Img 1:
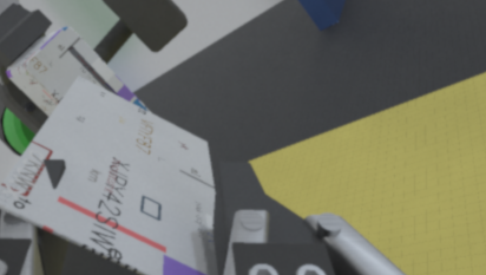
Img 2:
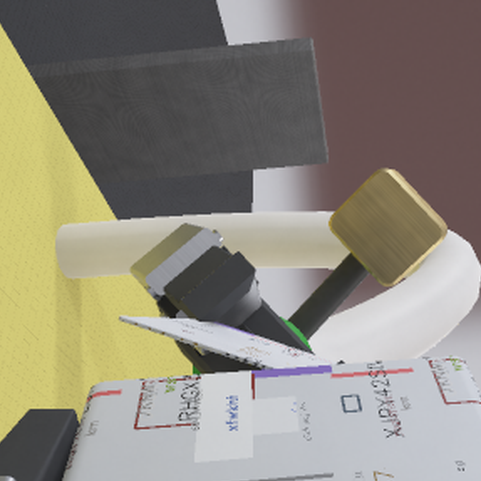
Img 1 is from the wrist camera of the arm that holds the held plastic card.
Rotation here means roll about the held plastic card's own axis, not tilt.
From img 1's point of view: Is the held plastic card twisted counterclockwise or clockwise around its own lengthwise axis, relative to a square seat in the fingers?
Clockwise

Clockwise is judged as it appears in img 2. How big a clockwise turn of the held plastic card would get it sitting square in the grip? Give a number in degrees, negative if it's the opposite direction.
28.1
